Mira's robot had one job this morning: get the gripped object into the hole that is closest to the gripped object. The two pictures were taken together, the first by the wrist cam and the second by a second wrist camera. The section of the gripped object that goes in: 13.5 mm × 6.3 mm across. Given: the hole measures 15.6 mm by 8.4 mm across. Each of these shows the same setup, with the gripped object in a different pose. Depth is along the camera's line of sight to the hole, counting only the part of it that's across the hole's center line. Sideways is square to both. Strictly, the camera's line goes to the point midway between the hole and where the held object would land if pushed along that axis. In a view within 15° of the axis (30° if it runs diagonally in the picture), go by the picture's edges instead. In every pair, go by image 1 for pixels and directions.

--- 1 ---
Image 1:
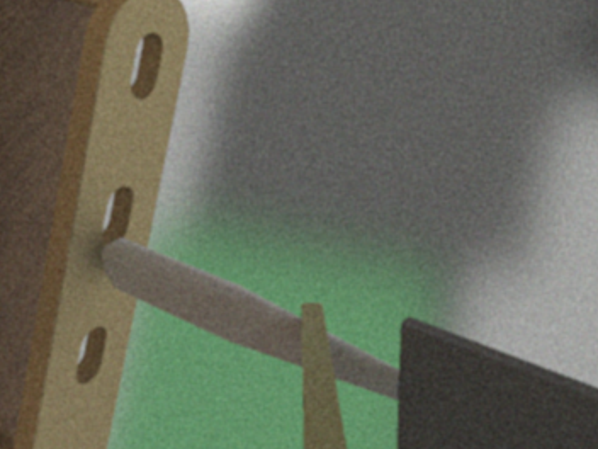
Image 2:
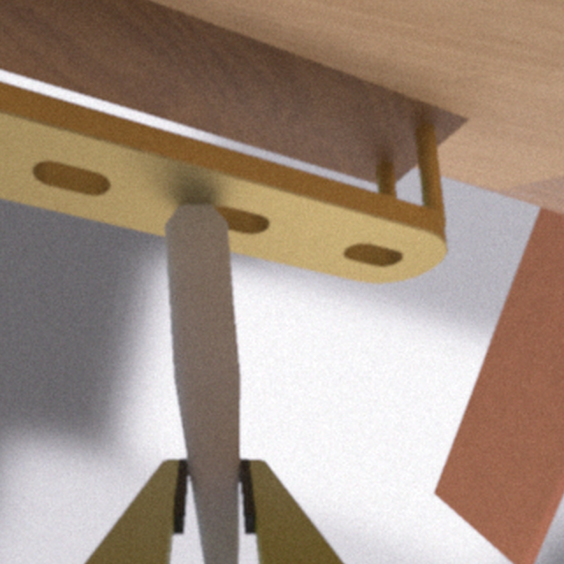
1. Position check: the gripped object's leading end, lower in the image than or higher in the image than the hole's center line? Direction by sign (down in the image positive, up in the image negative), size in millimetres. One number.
+9.6

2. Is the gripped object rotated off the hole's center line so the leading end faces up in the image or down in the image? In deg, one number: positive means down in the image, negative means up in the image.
+5

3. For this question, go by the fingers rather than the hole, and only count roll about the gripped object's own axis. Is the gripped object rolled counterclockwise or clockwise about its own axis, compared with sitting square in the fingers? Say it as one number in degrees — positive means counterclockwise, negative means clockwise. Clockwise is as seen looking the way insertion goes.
-5
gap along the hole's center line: 0.5 mm

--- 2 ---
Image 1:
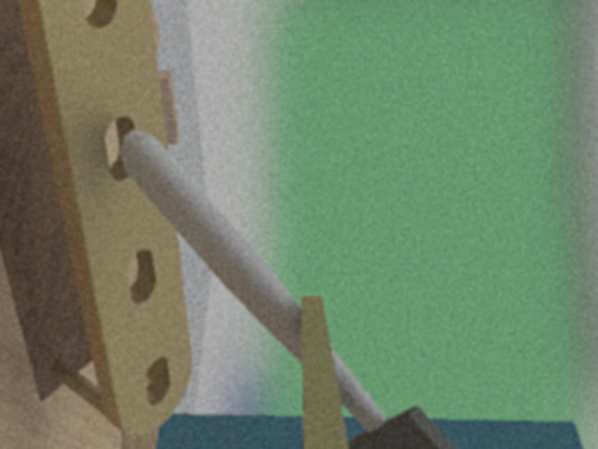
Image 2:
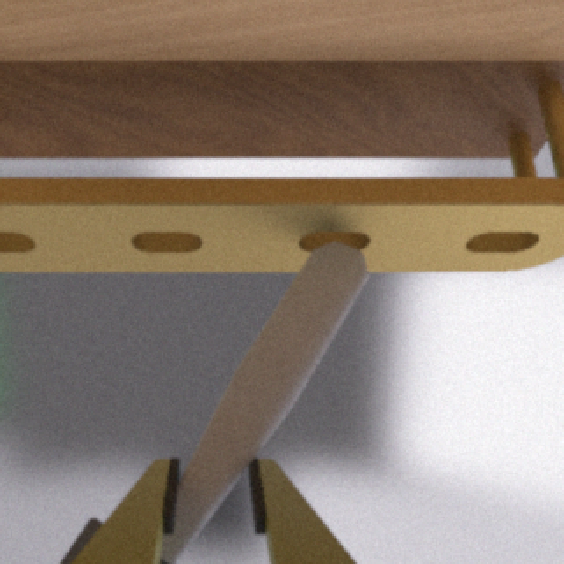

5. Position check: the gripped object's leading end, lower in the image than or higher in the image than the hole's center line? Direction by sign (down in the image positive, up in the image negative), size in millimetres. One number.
-2.0

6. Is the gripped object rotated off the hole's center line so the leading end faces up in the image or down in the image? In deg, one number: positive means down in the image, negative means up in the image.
-22

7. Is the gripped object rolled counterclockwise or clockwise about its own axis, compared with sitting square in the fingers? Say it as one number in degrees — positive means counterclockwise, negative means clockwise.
+7
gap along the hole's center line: 2.2 mm

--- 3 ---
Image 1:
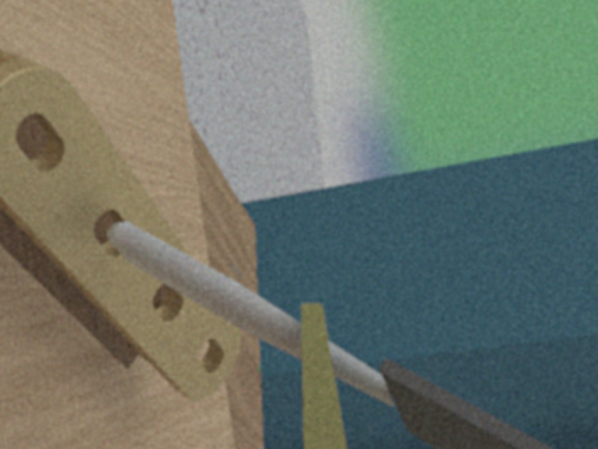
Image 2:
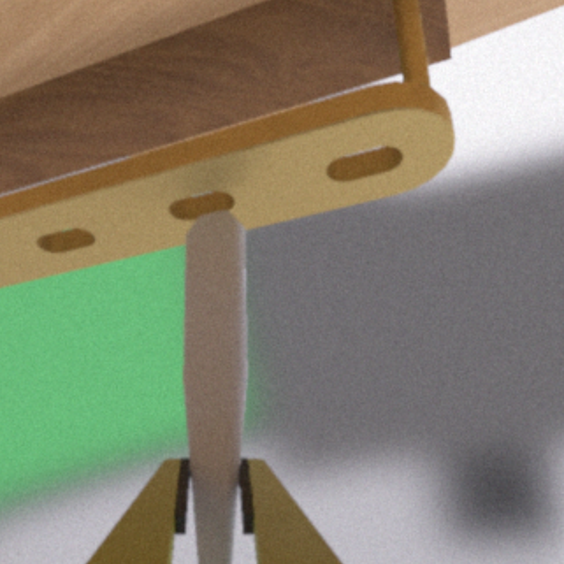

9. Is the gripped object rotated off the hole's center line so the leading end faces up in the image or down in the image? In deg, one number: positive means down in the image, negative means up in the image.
0

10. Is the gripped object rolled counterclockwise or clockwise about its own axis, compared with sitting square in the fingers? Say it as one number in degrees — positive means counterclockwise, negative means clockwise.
+24
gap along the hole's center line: 4.7 mm

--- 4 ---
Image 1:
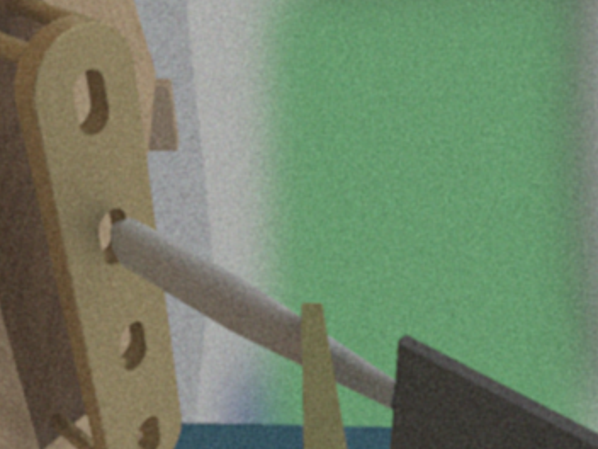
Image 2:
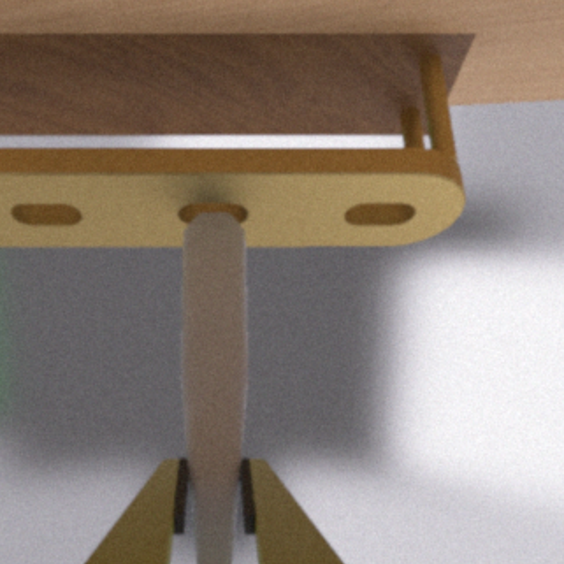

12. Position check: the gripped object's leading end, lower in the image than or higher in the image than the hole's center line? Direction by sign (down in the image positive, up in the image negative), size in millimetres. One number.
-0.3

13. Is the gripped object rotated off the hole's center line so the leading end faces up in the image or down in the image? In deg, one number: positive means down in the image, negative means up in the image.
0

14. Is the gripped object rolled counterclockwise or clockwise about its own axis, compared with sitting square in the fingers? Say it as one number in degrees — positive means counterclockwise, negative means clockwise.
0
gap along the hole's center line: 0.6 mm
